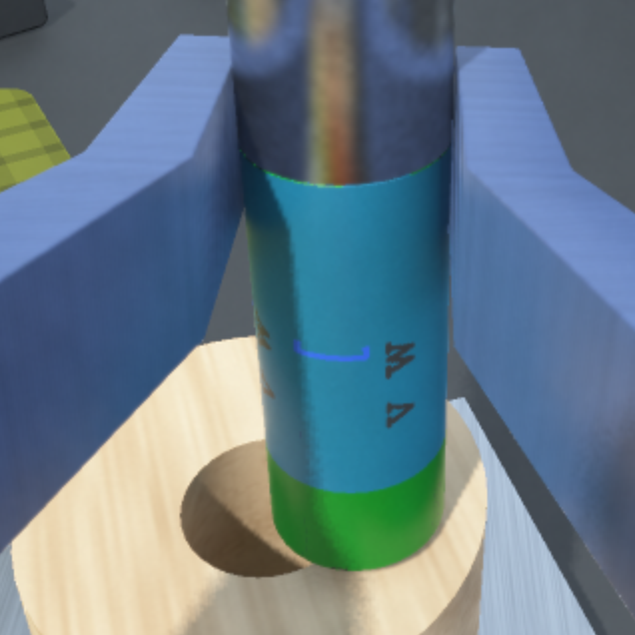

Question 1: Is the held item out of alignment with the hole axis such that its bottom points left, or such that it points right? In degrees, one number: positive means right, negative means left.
0
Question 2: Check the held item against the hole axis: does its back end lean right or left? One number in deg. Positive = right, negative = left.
0
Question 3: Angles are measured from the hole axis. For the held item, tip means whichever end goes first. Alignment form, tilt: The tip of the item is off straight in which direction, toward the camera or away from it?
The tip is off straight by 3° toward the camera.
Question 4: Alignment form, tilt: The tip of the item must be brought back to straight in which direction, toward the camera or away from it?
The tip must be brought back 3° away from the camera.
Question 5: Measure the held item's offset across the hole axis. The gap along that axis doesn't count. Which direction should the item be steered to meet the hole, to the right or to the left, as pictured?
It should be steered to the left.
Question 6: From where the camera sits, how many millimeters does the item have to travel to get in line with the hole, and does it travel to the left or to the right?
11 mm, to the left
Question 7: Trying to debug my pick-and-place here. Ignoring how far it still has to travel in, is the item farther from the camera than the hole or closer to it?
Closer
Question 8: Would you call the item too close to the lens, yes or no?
Yes
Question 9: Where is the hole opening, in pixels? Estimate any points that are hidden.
(269,503)
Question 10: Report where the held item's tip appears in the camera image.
(358,503)
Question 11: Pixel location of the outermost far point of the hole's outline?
(268,438)
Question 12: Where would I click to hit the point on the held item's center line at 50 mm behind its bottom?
(346,141)
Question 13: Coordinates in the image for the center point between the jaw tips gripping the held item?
(349,121)
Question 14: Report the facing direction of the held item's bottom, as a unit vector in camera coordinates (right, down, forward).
[-0.01, 0.87, 0.49]
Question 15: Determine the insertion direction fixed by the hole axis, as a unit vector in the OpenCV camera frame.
[-0.02, 0.85, 0.53]
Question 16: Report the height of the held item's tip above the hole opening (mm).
1 mm
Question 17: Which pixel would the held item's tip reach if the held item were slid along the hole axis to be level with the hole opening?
(358,510)
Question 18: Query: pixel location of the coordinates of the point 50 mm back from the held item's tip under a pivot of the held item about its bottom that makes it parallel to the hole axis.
(349,152)
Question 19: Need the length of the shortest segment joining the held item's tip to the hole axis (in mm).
11 mm
